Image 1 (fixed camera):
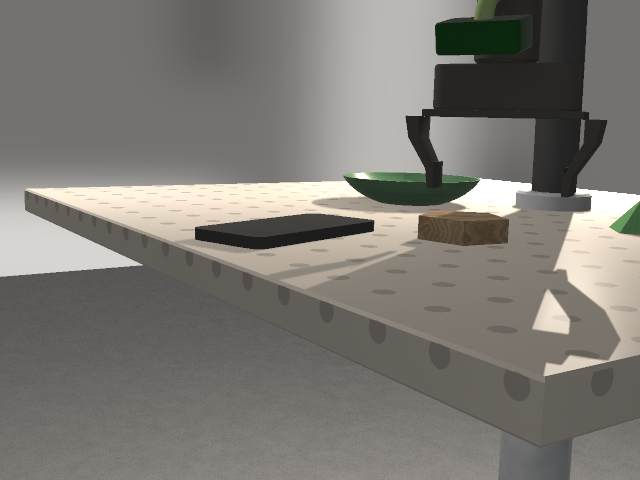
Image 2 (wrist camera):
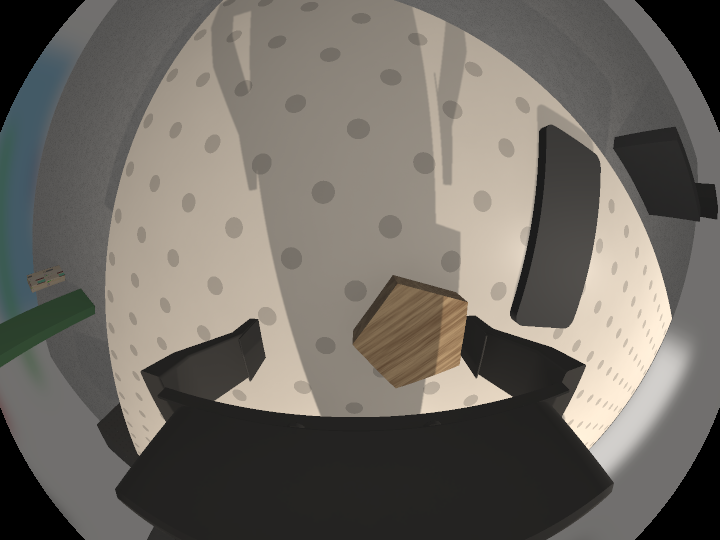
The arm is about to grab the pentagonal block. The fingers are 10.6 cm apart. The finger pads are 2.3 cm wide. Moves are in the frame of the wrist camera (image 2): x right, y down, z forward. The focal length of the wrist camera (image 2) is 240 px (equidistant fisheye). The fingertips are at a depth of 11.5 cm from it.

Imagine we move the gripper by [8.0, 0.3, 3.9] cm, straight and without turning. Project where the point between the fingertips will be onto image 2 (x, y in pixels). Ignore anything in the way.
[474, 324]

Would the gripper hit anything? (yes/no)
yes

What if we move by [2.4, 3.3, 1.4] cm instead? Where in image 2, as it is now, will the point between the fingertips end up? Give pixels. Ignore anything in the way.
[402, 386]

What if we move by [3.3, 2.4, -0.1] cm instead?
[424, 381]

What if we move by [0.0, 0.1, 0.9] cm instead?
[362, 338]

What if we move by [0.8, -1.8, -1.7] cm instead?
[383, 312]
